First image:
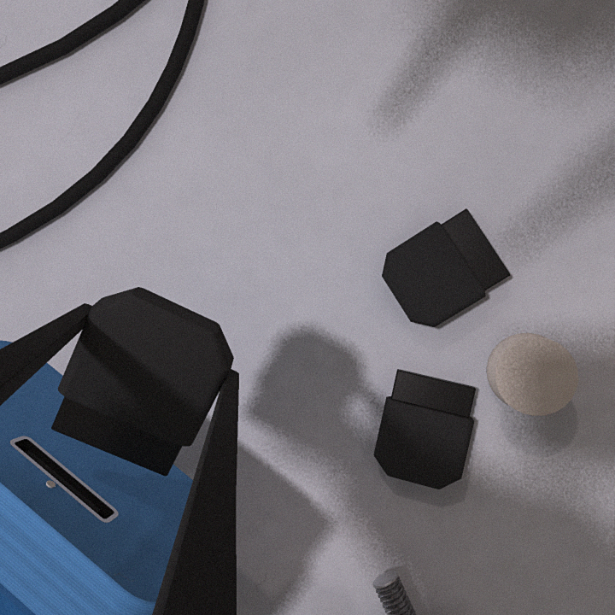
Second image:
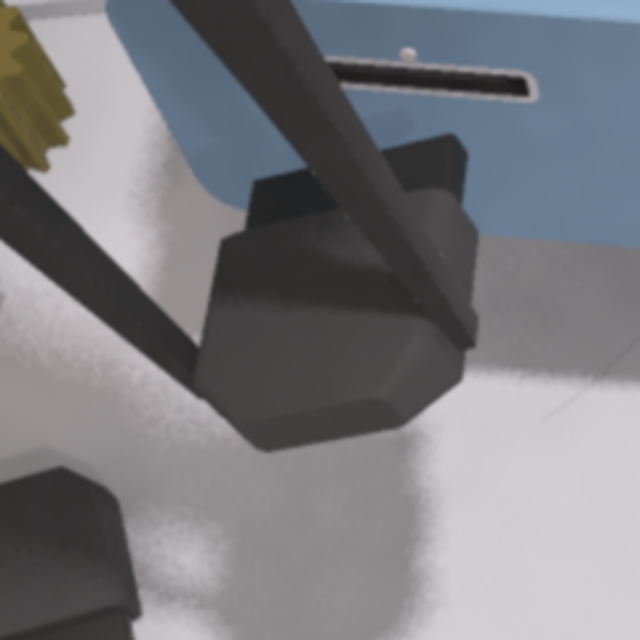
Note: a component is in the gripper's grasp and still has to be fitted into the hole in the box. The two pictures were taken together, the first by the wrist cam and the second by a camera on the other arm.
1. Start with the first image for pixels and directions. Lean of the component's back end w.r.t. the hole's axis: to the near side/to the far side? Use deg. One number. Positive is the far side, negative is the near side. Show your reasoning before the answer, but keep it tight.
If it were straight, the component would be seen about 62° from end-on
It's seen about 54° from end-on
Its back end leans 62 - 54 = 8° to the near side, so its leading end points to the far side
Answer: -8

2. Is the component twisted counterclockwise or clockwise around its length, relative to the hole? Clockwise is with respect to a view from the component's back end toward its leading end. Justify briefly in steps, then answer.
Across its leading end, its midline runs from (53, 424) to (168, 472)
Matched to the hole, that would run from (64, 416) to (161, 482)
So it's rolled about 19° counterclockwise
Answer: counterclockwise

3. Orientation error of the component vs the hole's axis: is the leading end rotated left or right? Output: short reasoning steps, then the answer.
Leading end at (112, 448)
30 mm back along its center line: (162, 340)
If it were straight, that would be at (182, 344)
The difference has a component of 18.6 px left
At about 4.56 px/mm, that's 18.6 / 4.56 = 4.1 mm
Its back end leans asin(4.1 / 30) = 8° that way, so its leading end points right
Answer: right

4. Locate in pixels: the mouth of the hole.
(64, 477)

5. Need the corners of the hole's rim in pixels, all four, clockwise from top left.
(13, 443), (26, 438), (115, 512), (104, 520)

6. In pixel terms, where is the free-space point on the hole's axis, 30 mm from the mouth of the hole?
(133, 374)

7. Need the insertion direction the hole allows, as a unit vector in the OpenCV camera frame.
[-0.57, 0.82, 0.10]

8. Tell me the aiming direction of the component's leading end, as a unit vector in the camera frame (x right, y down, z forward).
[-0.46, 0.85, 0.26]

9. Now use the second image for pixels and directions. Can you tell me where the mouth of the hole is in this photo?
(416, 78)

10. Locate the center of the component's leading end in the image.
(359, 167)

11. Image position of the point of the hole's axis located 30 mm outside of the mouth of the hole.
(375, 294)

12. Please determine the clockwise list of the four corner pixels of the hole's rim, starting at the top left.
(299, 58), (526, 75), (531, 97), (308, 80)

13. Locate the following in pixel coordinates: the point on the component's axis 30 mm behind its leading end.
(328, 367)

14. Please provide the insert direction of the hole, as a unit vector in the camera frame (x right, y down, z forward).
[0.11, -0.95, 0.30]

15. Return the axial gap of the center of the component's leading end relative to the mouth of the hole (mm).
12.4 mm

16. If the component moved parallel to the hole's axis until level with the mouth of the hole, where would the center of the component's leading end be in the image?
(376, 80)

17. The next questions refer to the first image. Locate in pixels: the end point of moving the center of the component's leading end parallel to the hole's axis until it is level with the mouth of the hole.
(84, 490)
